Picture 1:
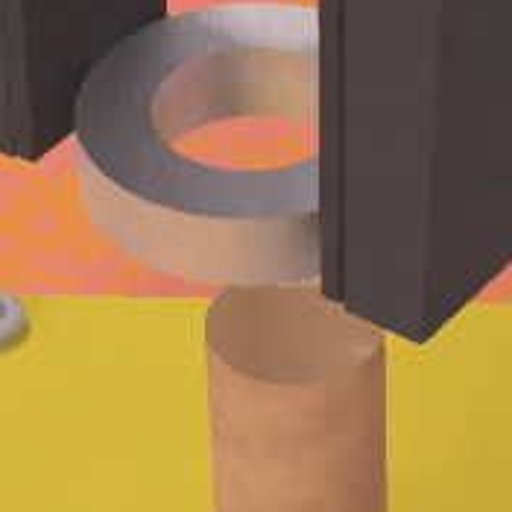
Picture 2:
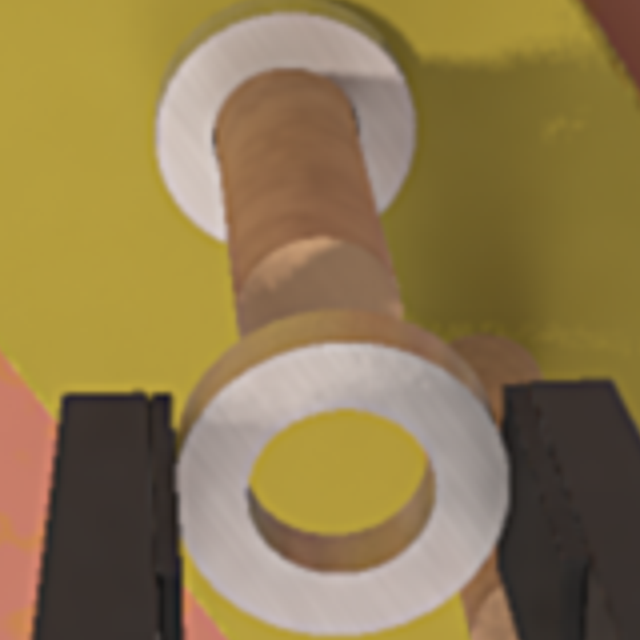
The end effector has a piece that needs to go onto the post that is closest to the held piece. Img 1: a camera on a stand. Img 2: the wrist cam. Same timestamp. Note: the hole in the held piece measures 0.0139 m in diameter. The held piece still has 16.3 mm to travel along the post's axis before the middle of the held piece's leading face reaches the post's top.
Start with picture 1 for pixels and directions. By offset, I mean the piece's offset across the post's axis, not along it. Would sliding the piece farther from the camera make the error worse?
No
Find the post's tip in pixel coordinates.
(294, 323)
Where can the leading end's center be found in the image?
(255, 176)
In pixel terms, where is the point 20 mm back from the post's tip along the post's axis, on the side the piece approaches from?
(287, 106)
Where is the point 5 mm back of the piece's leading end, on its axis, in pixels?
(253, 119)
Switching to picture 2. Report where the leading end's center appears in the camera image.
(335, 454)
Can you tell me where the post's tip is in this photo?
(318, 314)
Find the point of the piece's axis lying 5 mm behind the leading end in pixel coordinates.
(340, 486)
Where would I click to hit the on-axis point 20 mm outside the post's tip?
(340, 431)
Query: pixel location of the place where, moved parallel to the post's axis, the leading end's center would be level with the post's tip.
(318, 357)
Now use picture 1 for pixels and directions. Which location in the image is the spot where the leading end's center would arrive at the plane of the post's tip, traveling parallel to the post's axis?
(263, 352)
